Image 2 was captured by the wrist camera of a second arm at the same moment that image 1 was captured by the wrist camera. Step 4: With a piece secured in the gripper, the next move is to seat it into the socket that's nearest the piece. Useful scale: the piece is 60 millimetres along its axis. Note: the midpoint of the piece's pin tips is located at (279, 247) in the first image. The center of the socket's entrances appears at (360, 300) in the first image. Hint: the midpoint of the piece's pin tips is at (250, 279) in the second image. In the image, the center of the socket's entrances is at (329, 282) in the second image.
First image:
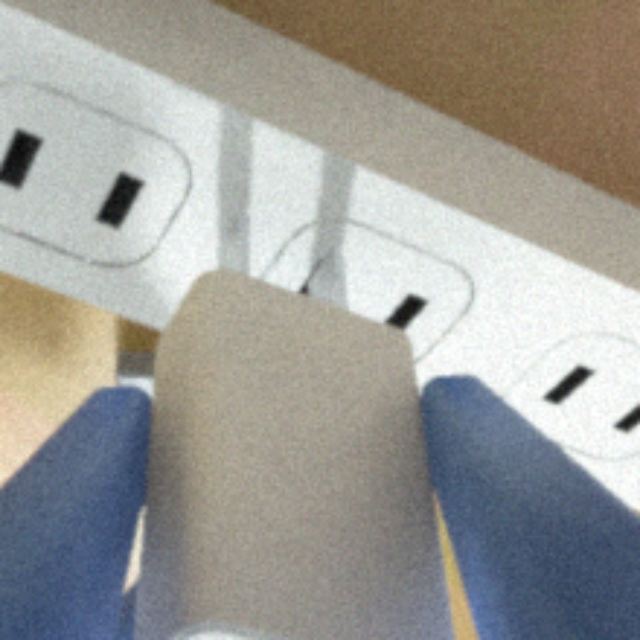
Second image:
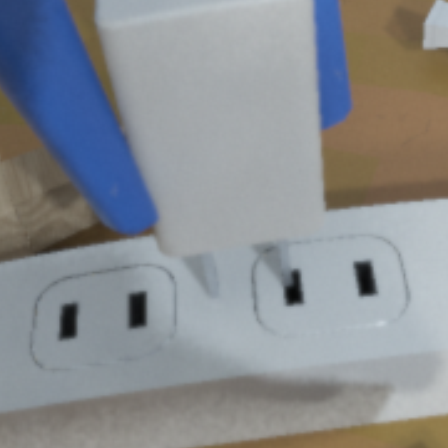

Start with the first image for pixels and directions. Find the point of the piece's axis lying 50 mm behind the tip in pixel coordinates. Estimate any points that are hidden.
(291, 596)
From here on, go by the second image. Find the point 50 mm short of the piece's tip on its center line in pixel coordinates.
(210, 41)
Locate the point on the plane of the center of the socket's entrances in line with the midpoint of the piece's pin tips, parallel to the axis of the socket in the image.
(250, 280)
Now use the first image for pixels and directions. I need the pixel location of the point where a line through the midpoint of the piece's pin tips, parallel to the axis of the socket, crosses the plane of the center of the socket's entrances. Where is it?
(279, 246)
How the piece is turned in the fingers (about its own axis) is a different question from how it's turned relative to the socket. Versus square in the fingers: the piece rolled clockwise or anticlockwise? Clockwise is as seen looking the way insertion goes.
Clockwise
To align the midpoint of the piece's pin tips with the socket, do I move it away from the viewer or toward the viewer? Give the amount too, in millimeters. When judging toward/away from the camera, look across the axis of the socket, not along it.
Away, 9.9 mm
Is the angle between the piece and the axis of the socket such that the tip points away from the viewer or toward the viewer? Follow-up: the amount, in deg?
Toward, 0.2°
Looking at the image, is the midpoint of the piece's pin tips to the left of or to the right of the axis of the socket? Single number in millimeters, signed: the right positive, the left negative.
-9.7
